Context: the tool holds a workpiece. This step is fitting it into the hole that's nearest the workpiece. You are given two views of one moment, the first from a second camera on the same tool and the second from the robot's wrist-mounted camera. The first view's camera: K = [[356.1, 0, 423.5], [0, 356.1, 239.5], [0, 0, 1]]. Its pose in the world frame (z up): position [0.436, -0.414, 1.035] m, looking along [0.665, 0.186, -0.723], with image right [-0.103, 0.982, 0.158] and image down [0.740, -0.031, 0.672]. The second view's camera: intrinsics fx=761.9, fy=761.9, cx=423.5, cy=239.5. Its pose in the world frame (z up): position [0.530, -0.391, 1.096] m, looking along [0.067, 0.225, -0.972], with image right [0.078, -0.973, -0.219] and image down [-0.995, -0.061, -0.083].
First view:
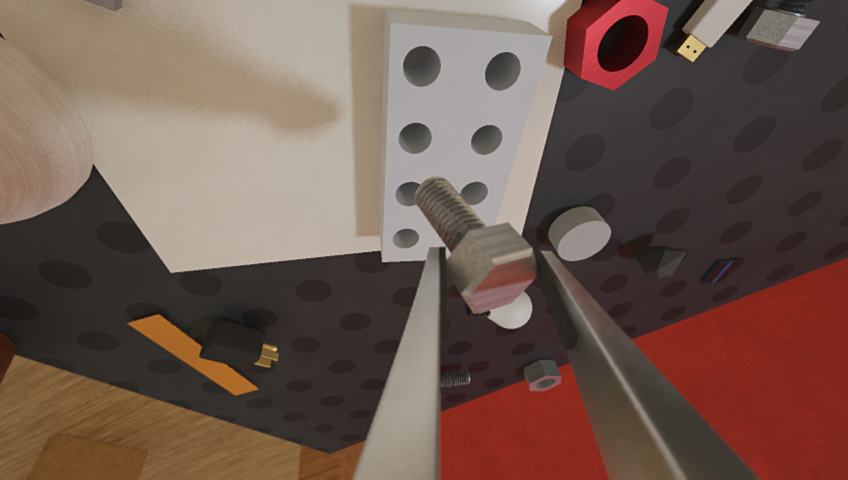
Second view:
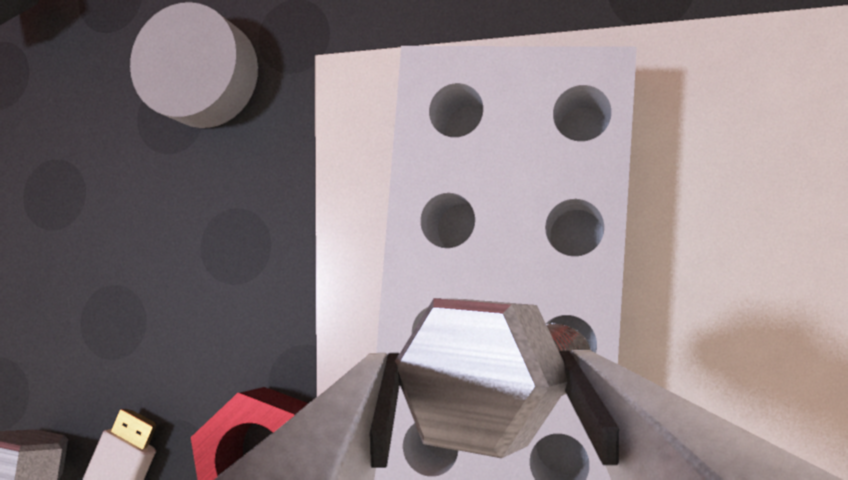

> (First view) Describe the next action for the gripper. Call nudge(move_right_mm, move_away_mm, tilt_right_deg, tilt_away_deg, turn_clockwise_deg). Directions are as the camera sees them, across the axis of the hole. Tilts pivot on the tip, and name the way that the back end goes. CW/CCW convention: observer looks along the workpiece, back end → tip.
nudge(-0.2, 0.8, -14, -4, 0)
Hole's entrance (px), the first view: [415, 138]
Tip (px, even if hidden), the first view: [431, 192]
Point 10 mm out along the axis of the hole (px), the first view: [418, 148]
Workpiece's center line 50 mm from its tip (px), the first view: [499, 280]
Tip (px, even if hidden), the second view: [559, 358]
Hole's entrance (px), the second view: [567, 344]
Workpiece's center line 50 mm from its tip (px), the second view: [468, 375]
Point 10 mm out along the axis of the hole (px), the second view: [565, 346]
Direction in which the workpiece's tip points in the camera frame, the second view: [0.46, 0.08, 0.88]
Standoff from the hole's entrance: 47.9 mm
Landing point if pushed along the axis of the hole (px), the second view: [567, 347]
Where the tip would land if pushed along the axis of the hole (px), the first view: [415, 137]

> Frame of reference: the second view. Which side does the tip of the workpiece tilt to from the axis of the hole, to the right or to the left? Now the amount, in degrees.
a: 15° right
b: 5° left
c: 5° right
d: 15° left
a

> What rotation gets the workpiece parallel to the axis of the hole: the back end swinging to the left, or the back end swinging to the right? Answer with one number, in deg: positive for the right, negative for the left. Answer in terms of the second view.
+15
